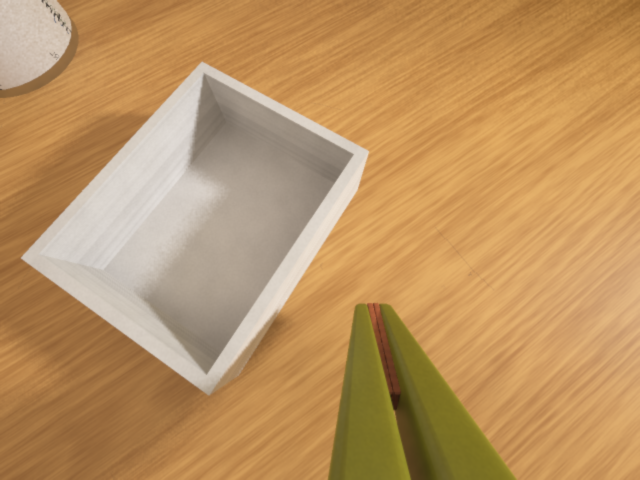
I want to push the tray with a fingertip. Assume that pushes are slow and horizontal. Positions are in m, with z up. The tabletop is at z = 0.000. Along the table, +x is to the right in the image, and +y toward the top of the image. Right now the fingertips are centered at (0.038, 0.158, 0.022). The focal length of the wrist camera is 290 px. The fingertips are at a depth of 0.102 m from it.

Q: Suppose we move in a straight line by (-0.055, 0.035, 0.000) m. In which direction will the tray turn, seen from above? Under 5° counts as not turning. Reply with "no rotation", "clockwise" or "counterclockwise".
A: no rotation

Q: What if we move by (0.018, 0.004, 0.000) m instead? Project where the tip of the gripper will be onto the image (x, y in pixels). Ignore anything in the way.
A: (422, 297)
